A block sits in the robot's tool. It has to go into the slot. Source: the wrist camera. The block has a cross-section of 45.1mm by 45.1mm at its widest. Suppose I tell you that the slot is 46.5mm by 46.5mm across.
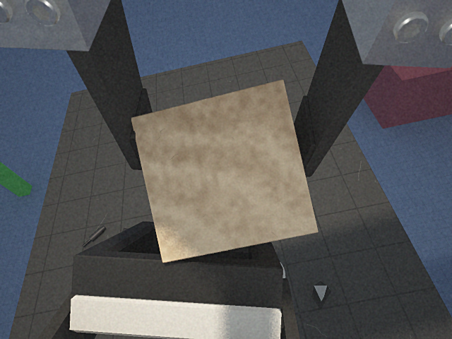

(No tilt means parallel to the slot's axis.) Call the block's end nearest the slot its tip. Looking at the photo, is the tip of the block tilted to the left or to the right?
To the right.
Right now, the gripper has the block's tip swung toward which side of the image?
Right
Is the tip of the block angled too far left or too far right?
Too far right
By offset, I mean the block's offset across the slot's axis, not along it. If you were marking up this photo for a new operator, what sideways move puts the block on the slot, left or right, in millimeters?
Left, 18.5 mm
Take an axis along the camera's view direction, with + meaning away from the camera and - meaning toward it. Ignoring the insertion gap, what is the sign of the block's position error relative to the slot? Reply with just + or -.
-
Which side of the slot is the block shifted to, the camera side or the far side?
The camera side, 14.7 mm.
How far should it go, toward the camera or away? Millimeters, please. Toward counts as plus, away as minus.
-14.7 mm
